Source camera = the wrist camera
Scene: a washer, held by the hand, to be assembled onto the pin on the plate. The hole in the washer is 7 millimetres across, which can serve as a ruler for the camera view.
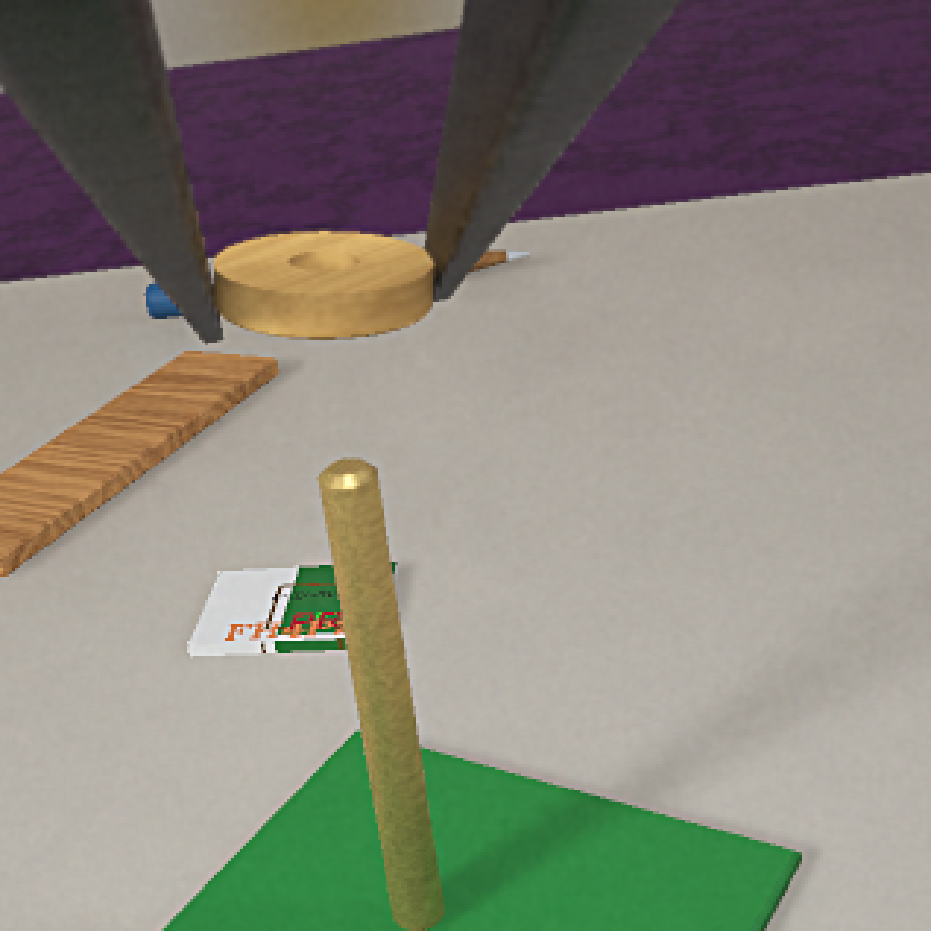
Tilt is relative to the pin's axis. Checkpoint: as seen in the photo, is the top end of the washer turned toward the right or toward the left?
right
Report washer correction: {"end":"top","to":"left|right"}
{"end":"top","to":"left"}
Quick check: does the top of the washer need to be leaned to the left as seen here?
Yes.
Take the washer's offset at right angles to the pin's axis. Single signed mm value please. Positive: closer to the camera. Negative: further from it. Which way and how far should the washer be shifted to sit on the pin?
-3.5
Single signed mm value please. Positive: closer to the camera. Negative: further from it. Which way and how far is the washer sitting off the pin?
3.5
